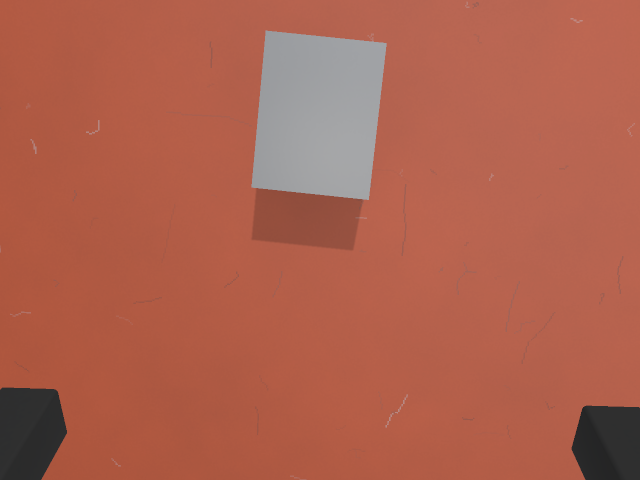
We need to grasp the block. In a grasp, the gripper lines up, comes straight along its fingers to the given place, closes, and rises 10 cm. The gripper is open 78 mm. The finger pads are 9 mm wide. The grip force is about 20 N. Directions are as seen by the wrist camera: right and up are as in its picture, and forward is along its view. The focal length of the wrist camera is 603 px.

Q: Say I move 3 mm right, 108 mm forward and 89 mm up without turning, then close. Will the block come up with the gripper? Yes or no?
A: Yes

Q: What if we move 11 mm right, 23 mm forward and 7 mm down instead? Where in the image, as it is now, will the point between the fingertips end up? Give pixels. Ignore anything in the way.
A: (374, 418)

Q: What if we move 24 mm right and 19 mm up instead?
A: (475, 294)

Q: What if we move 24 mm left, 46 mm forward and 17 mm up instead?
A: (214, 285)

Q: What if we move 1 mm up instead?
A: (317, 415)

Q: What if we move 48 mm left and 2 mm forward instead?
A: (11, 416)
